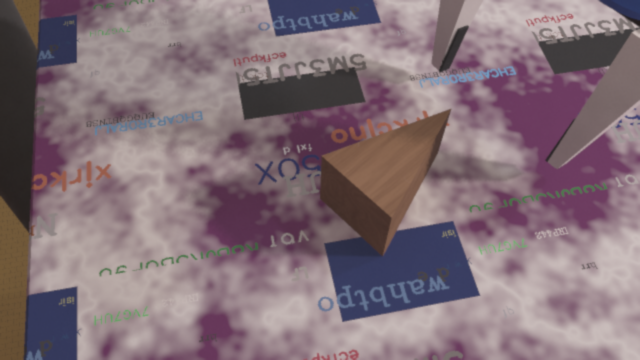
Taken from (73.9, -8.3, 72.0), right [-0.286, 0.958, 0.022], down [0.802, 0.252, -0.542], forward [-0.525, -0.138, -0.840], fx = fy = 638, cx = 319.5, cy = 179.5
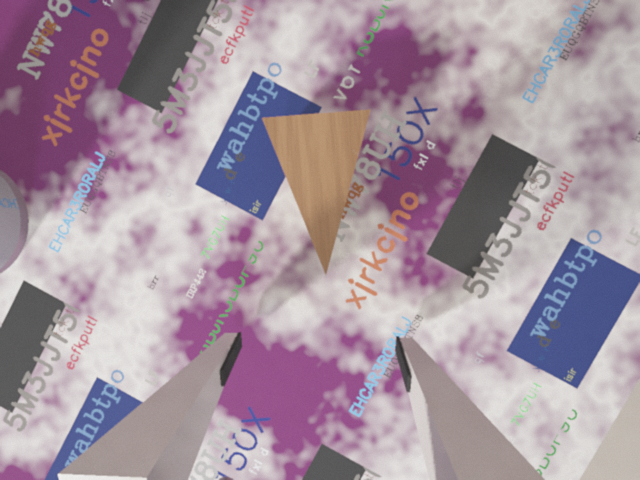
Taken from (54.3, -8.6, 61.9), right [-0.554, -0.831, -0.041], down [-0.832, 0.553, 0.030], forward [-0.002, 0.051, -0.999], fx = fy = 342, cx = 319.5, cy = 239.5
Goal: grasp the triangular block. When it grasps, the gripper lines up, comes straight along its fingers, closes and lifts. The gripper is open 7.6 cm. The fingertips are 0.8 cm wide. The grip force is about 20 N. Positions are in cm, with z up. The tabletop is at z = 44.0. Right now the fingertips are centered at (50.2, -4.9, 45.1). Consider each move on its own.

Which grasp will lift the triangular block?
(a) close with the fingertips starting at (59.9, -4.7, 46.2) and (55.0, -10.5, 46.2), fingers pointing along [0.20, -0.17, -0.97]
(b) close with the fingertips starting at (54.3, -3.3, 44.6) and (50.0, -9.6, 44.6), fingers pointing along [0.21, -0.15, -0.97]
(a)

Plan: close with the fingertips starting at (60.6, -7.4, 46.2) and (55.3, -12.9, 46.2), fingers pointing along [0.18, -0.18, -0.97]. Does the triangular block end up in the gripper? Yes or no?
Yes

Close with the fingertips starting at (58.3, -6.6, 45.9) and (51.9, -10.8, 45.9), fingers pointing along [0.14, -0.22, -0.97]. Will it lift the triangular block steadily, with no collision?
Yes.

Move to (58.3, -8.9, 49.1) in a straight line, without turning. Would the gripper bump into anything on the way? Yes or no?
No

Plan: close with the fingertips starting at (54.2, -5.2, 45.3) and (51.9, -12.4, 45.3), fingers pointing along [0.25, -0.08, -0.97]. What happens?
It's held firmly, and lifts cleanly.

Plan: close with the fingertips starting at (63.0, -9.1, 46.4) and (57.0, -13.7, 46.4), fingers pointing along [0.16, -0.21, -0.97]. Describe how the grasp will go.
It slips out of the fingers as they lift.

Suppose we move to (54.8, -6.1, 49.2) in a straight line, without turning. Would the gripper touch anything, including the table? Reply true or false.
false

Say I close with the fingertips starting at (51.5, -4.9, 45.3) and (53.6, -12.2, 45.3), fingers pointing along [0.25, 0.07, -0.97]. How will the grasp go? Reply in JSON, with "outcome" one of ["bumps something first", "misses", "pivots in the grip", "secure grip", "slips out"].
{"outcome": "misses"}

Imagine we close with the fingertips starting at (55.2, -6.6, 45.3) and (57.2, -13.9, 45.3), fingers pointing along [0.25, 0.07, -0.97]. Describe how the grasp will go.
It's held firmly, and lifts cleanly.

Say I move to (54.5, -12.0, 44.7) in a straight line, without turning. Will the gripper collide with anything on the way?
Yes.
